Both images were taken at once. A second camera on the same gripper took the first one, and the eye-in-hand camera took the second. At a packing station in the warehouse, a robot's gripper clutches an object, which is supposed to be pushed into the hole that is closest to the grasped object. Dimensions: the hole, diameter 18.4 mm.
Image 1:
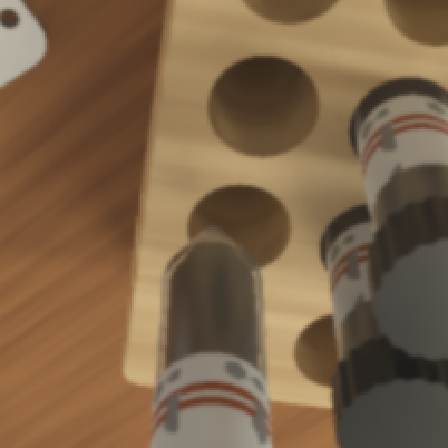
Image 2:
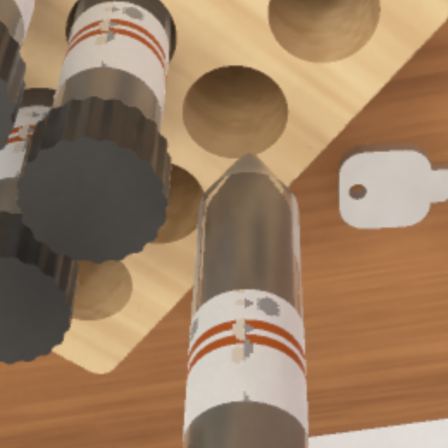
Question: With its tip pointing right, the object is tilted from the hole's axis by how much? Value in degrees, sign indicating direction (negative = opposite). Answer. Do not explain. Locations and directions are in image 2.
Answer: +1

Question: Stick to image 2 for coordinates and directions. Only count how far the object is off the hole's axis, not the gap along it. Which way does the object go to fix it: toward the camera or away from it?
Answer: Toward the camera, 5.3 mm.

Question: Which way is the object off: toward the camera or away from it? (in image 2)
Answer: Away from the camera, 5.3 mm.

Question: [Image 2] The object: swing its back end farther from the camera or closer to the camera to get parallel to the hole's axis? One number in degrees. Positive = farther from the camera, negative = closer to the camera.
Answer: -1
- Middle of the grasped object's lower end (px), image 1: (212, 237)
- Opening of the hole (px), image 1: (239, 229)
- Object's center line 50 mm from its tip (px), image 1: (211, 428)
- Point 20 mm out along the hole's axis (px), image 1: (241, 296)
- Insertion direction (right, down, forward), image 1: [0.00, -0.63, 0.78]
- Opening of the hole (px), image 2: (235, 113)
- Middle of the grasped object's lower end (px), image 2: (249, 163)
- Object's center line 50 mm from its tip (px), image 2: (246, 364)
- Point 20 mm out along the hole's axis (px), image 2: (234, 176)
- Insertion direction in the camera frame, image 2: [0.00, -0.63, 0.78]
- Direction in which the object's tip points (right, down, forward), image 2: [0.01, -0.65, 0.76]
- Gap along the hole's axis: 7.7 mm
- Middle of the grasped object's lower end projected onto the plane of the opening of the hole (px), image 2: (249, 139)
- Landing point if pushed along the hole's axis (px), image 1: (212, 212)

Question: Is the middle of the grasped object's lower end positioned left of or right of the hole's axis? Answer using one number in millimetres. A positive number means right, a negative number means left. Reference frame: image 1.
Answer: -4.6

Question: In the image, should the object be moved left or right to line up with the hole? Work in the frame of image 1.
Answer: Right

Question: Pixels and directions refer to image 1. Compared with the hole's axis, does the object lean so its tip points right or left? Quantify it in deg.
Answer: 0°

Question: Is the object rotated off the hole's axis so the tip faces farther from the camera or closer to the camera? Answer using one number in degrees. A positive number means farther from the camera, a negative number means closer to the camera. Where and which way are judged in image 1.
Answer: +1

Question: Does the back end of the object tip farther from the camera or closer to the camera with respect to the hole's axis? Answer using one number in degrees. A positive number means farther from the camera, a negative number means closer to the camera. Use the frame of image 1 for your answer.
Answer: -1
